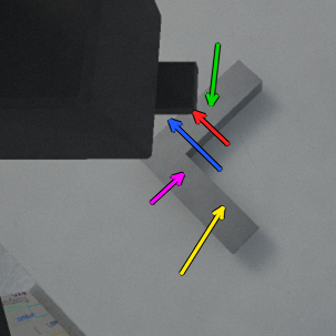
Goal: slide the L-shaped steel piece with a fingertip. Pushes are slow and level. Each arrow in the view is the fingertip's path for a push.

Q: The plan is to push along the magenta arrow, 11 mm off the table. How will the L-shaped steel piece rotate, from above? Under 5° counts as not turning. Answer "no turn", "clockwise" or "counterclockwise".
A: no turn
